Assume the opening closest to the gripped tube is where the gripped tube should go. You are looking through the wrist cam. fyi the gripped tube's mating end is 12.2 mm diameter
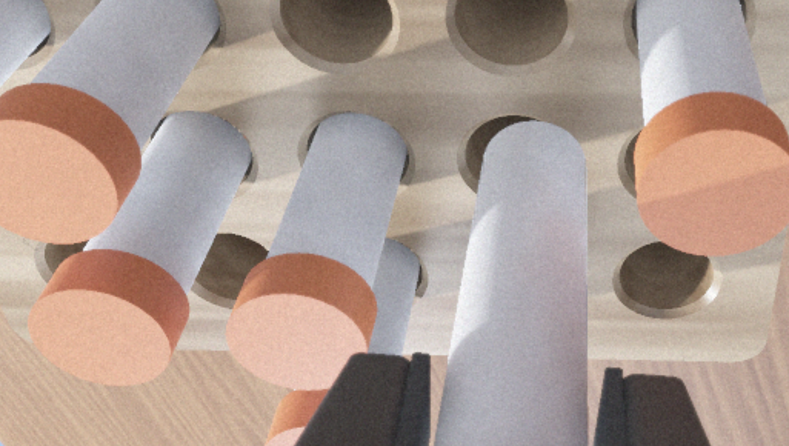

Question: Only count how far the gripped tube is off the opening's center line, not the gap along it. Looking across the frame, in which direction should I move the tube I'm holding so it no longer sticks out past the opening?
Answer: To the left.
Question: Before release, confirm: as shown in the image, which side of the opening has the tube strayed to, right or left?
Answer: Right
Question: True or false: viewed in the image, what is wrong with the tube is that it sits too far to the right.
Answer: True
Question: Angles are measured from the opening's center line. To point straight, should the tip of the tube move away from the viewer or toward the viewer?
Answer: toward
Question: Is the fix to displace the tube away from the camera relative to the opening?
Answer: Yes
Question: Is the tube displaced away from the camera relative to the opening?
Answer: No
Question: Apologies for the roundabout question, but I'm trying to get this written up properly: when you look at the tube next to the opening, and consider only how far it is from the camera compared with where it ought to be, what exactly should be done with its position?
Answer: Move it farther from the camera
